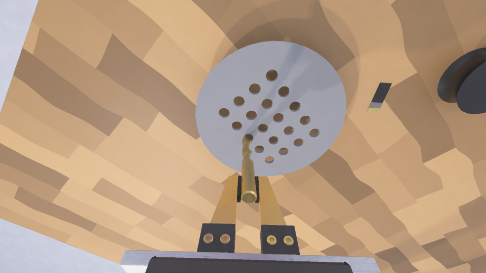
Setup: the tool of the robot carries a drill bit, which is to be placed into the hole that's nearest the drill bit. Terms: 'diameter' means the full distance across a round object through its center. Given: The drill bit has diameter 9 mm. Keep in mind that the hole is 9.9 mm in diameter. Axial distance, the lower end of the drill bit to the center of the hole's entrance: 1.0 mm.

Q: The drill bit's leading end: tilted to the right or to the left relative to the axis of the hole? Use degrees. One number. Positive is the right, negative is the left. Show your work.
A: Leading end at [246, 139]
50 mm back along its center line: [247, 163]
If it were straight, that would be at [246, 174]
The difference has a component of 1.1 px to the right
At about 1.31 px/mm, that's 1.1 / 1.31 = 0.8 mm
Its back end leans asin(0.8 / 50) = 1° that way, so its leading end points to the left
Final answer: -1
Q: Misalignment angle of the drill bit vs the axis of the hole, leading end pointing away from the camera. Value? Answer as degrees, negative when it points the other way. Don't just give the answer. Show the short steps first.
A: Leading end at [246, 139]
50 mm back along its center line: [247, 163]
If it were straight, that would be at [246, 174]
The difference has a component of 10.3 px nearer to the camera
At about 0.98 px/mm, that's 10.3 / 0.98 = 10.5 mm
Its back end leans asin(10.5 / 50) = 12° that way, so its leading end points further from the camera
Final answer: +12
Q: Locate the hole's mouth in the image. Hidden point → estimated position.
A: [248, 138]
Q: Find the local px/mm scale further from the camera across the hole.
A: 0.8
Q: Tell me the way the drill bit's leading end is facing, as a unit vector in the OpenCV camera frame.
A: [0.01, -0.35, 0.94]
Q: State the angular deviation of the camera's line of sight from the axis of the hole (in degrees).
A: 33 degrees
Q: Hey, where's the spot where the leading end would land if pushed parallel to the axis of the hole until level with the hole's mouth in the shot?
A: [246, 138]
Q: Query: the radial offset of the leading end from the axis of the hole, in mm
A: 1.8 mm
